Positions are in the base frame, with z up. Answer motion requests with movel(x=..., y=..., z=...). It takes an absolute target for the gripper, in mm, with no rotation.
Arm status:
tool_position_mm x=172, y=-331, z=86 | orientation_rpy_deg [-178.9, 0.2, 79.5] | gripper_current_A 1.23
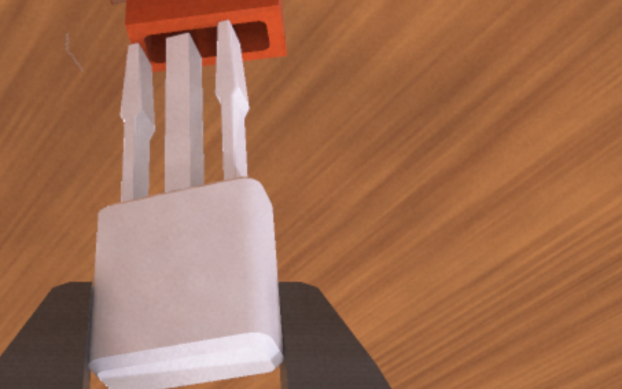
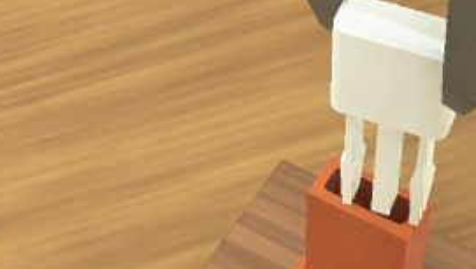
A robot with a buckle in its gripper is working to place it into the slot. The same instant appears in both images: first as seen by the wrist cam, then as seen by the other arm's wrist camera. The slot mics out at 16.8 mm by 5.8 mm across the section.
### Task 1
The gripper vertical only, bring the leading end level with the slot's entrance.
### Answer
movel(x=172, y=-331, z=86)
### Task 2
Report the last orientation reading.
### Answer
[-178.9, 0.2, 79.5]
